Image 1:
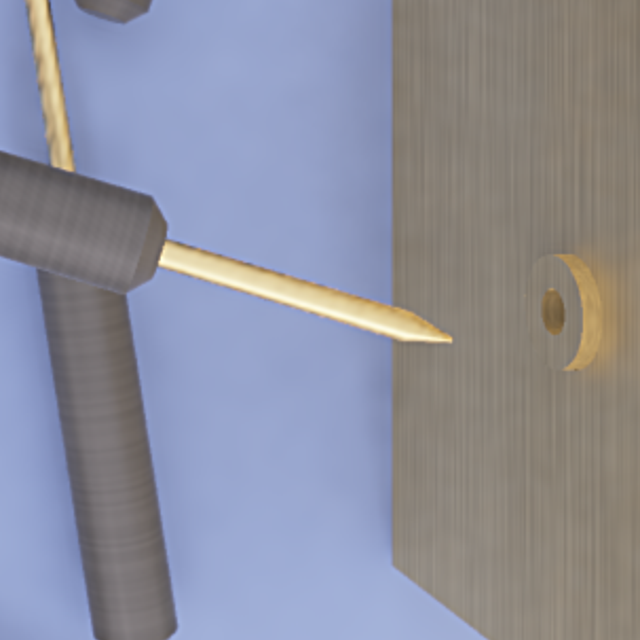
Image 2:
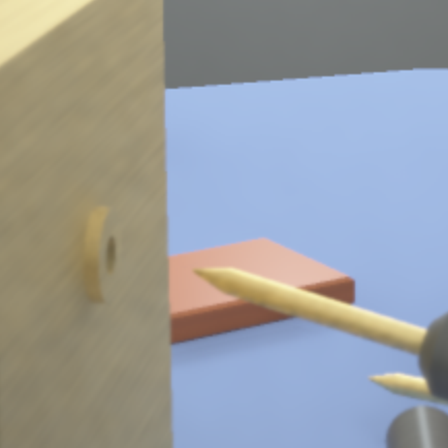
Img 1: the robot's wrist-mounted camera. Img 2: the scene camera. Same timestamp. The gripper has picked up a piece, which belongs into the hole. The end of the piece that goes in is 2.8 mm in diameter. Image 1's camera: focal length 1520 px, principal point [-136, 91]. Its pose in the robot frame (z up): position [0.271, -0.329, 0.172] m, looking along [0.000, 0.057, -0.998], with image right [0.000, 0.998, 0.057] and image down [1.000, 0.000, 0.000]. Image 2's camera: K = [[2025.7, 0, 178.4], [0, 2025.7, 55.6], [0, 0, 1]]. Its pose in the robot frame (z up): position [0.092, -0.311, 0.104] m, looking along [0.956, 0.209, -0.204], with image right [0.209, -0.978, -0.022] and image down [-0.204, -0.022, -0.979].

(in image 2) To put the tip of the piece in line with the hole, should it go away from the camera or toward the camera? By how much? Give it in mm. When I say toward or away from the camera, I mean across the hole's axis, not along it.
toward, 3.3 mm
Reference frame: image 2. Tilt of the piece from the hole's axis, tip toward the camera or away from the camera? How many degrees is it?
away, 13 degrees
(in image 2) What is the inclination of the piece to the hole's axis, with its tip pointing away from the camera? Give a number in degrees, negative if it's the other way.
+13
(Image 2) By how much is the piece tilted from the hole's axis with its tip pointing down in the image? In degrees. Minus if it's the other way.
-14
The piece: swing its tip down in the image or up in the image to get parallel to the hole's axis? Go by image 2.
down
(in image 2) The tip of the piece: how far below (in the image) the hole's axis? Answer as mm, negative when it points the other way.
+1.2
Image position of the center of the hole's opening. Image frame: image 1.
[553, 311]
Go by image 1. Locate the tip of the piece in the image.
[451, 340]
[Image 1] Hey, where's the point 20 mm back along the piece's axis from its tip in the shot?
[234, 274]
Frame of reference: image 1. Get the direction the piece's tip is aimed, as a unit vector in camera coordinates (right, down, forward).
[0.95, 0.28, -0.10]
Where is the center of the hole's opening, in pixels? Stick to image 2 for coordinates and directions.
[110, 255]
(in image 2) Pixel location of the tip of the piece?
[193, 270]
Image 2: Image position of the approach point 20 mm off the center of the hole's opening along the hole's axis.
[298, 263]
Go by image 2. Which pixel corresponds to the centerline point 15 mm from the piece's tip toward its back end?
[321, 310]
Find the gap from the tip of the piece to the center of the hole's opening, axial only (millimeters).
8.3 mm
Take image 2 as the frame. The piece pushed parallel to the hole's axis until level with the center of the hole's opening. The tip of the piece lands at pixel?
[117, 266]
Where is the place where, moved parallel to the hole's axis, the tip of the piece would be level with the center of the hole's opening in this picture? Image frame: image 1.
[541, 339]
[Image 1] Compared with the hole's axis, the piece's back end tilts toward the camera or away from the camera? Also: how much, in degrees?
away, 7 degrees
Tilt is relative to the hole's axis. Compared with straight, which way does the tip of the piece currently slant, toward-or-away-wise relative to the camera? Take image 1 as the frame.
Toward the camera
